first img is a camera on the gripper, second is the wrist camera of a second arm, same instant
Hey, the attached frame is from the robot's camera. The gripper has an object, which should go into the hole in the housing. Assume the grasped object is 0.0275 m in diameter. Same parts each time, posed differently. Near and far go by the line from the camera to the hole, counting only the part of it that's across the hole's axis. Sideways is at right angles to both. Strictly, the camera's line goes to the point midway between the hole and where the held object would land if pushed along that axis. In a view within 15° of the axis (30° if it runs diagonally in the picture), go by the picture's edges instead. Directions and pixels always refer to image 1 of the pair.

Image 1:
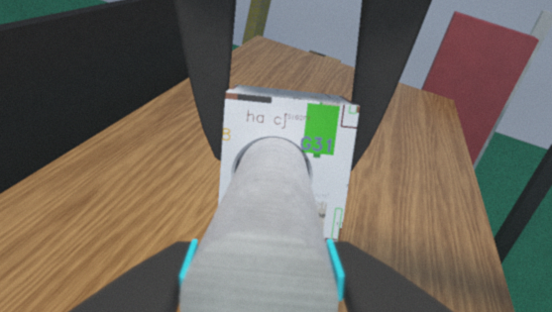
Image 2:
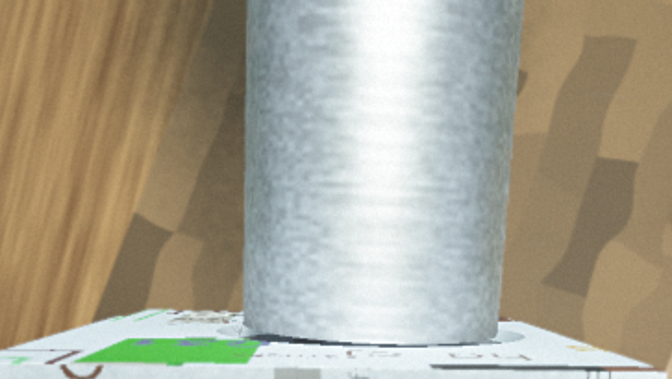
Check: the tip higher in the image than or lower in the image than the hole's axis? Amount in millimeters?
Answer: Higher, 3 mm

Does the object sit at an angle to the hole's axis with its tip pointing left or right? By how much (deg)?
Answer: Right, 1 degree

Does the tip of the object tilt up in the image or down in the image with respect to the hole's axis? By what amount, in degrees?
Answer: Down, 2 degrees

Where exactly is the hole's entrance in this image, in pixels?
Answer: [271, 176]

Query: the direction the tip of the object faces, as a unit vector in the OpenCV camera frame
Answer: [-0.01, -0.26, 0.97]

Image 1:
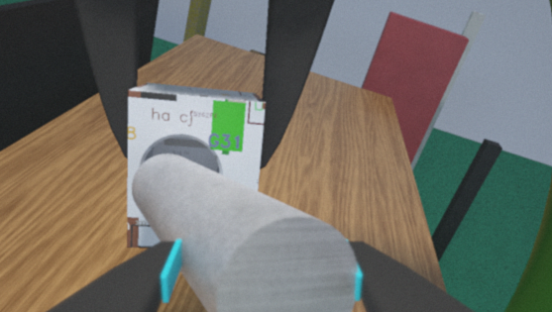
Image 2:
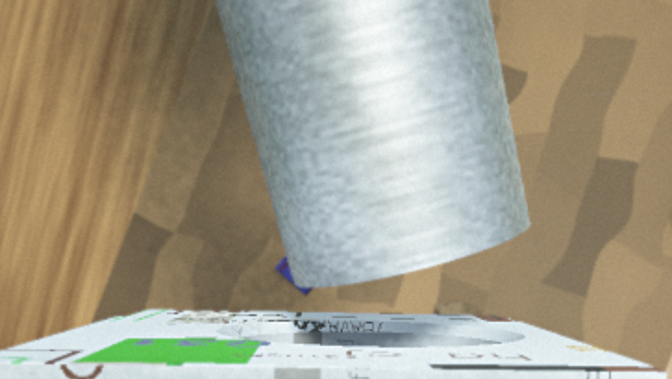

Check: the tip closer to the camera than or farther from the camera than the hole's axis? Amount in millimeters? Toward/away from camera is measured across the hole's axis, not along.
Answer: Farther, 5 mm

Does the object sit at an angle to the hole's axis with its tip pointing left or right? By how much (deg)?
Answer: Left, 13 degrees

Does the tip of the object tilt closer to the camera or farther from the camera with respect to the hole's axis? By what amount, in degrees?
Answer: Farther, 11 degrees

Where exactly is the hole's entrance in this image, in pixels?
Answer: [181, 174]

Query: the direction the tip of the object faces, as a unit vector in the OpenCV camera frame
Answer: [-0.42, -0.18, 0.89]

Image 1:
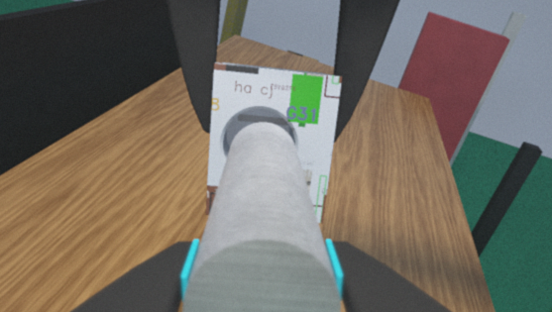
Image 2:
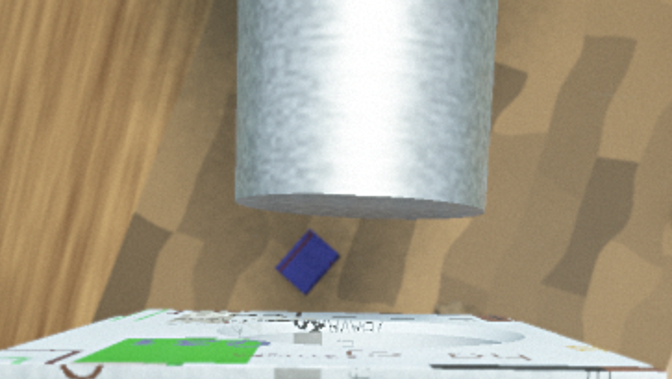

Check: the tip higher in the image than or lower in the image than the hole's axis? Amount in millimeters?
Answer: Lower, 2 mm

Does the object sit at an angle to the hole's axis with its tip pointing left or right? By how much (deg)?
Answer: Right, 2 degrees

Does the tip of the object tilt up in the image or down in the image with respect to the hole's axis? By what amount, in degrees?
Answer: Up, 2 degrees

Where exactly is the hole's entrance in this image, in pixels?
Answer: [259, 145]

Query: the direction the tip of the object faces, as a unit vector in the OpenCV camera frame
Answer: [-0.05, -0.32, 0.95]

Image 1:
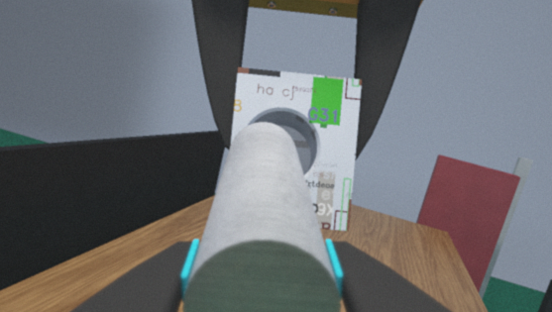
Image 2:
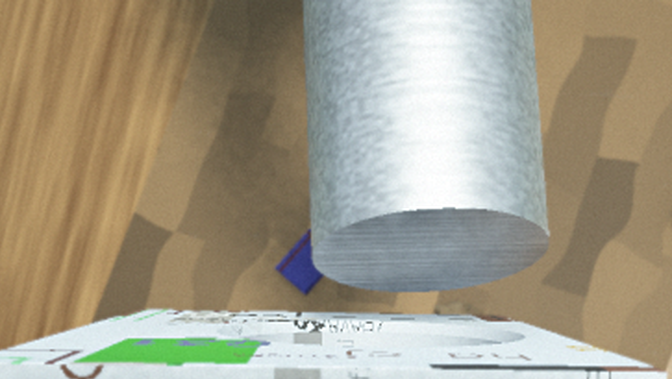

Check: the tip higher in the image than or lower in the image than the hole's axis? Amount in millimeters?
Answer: Lower, 5 mm

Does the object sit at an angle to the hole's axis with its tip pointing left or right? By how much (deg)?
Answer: Left, 1 degree

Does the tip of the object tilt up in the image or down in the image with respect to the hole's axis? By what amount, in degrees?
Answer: Up, 20 degrees

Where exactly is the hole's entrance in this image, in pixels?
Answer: [280, 146]

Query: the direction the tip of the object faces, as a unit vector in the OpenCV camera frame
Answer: [-0.05, -0.32, 0.95]

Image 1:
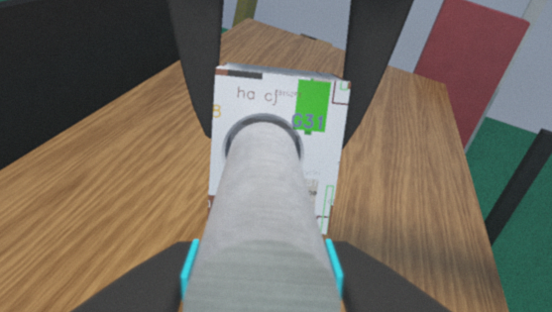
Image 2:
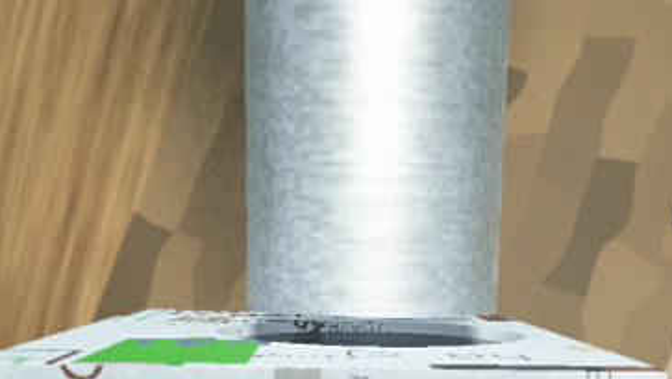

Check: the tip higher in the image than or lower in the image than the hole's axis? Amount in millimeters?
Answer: 0 mm

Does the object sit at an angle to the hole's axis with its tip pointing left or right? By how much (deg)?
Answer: 0 degrees

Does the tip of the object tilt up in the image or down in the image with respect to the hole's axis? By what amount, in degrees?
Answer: 0 degrees

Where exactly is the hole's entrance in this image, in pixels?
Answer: [263, 154]

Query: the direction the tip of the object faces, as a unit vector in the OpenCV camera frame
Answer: [-0.05, -0.32, 0.95]
